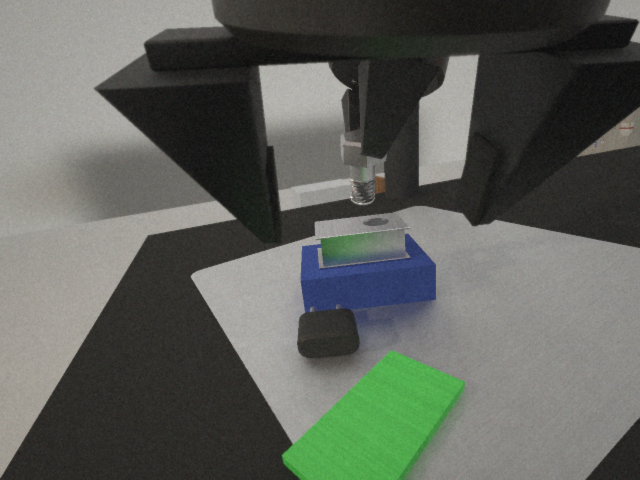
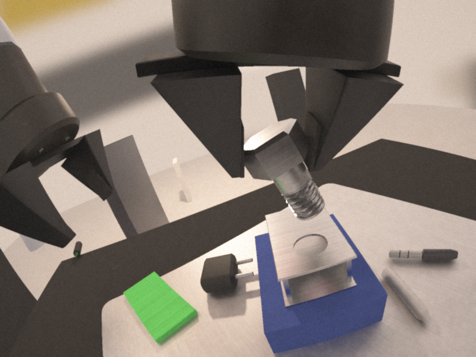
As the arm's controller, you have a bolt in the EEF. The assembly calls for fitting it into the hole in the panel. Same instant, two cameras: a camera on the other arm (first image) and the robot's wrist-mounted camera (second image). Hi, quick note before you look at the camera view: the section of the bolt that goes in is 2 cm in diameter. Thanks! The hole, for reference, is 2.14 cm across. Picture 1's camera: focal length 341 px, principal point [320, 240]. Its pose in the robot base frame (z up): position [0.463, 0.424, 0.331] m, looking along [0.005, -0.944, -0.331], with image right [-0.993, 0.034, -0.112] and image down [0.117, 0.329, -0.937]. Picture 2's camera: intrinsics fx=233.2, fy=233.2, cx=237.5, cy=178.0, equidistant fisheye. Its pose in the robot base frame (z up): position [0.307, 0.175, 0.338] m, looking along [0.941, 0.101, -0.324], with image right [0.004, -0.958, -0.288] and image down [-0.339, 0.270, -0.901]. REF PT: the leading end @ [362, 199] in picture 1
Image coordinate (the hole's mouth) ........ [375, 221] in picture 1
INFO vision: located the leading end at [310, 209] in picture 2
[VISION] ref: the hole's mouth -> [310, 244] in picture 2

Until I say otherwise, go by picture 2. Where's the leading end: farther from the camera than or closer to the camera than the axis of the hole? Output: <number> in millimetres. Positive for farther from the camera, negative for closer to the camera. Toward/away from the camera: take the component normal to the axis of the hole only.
9.3
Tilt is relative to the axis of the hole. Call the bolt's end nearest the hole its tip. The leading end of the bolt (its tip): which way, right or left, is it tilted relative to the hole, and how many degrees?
Right, 16°
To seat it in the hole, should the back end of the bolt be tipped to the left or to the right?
right
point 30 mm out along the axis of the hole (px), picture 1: [373, 185]
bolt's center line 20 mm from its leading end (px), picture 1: [362, 176]
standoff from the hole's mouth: 18.9 mm
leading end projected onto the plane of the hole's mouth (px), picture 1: [364, 221]
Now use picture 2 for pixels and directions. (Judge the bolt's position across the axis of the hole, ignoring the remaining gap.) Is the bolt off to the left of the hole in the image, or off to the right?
It's off to the right.
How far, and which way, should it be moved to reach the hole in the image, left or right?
3.6 mm left
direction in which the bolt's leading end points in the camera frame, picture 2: [0.55, 0.77, 0.31]
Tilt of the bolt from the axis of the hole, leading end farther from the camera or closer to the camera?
farther
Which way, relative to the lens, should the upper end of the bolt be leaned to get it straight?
Away from the lens
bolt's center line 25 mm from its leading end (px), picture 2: [291, 176]
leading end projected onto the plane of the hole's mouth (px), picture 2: [314, 234]
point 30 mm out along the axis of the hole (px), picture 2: [302, 201]
